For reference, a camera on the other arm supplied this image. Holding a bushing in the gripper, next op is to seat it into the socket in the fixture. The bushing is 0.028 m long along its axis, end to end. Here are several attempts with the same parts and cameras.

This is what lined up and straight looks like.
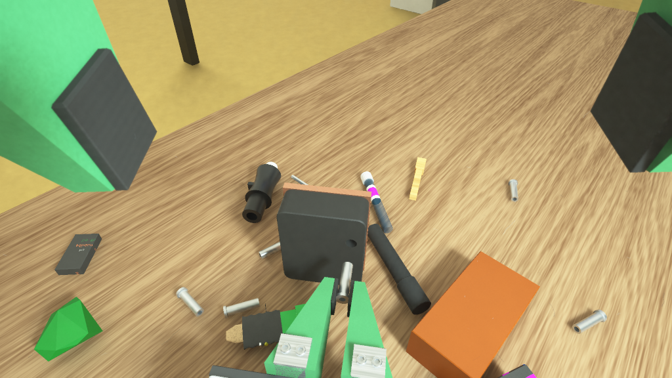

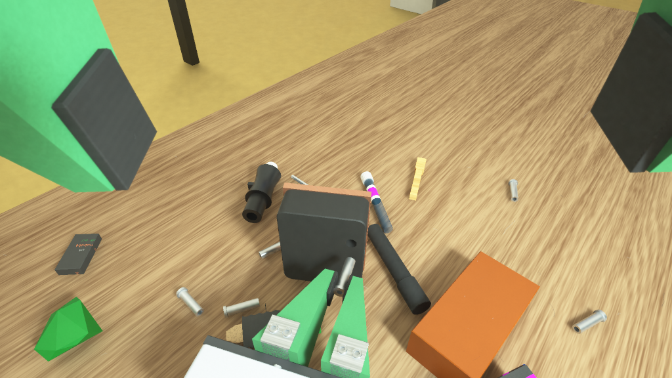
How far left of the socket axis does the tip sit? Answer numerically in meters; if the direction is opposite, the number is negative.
-0.001

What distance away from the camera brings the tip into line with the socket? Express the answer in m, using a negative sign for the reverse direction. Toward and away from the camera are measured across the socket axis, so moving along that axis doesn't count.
-0.004
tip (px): [350, 260]
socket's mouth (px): [351, 243]
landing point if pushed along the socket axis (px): [352, 247]

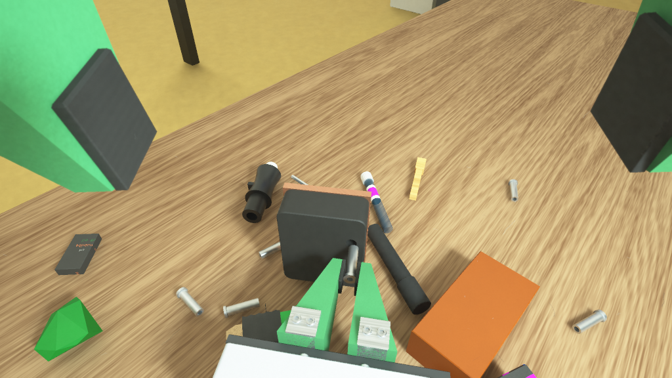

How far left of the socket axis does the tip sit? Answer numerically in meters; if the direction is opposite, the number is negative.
-0.002

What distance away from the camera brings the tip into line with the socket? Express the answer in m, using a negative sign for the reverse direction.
-0.003
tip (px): [353, 248]
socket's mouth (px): [351, 243]
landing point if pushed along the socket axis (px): [353, 246]

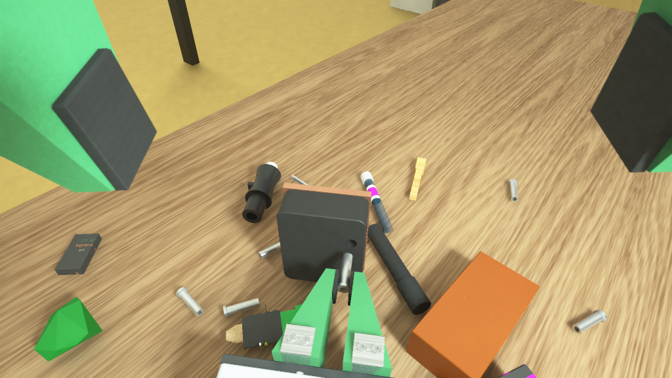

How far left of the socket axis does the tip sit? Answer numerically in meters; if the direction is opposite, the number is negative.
+0.001

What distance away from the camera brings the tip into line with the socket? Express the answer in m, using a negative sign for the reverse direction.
-0.006
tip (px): [347, 255]
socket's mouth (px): [351, 243]
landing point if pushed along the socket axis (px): [349, 248]

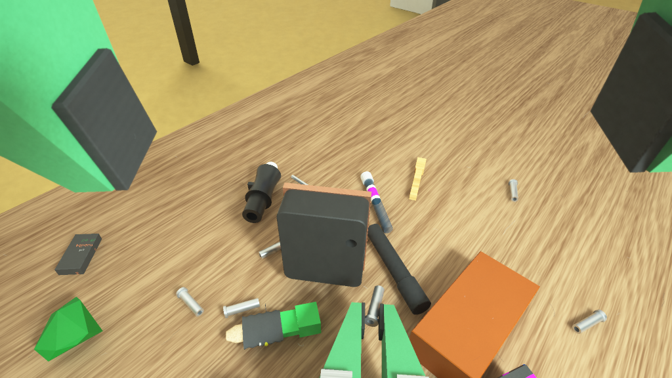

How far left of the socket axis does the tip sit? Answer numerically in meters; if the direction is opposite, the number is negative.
-0.024

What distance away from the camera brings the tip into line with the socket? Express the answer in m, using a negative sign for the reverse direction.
-0.015
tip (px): [379, 288]
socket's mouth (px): [351, 243]
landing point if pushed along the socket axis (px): [381, 260]

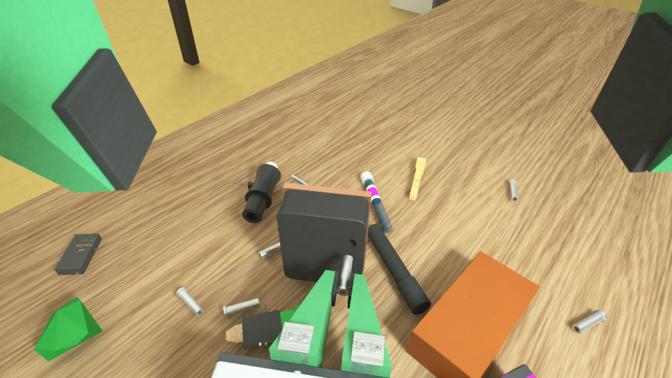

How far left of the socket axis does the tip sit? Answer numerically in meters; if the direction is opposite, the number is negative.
+0.001

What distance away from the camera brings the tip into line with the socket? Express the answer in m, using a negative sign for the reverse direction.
-0.005
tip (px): [348, 257]
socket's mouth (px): [351, 243]
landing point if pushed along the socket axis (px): [349, 247]

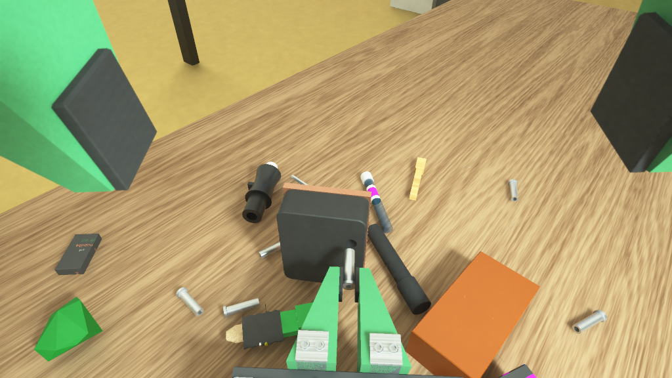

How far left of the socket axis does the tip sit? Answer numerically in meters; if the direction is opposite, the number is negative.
0.000

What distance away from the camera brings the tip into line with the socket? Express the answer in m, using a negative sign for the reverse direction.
+0.003
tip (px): [349, 251]
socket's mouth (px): [351, 243]
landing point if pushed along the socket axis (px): [351, 240]

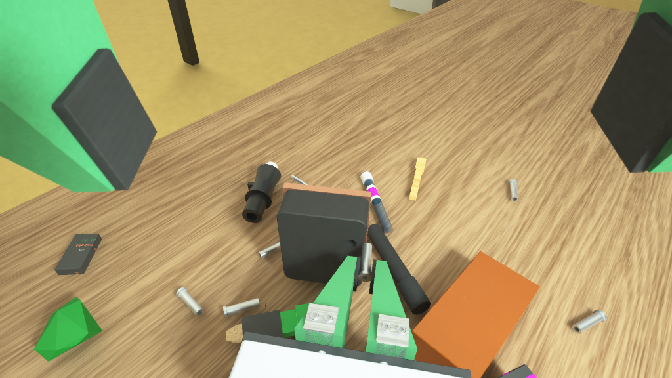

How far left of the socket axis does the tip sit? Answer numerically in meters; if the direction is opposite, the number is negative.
-0.012
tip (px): [367, 245]
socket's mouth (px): [351, 243]
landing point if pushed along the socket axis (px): [367, 245]
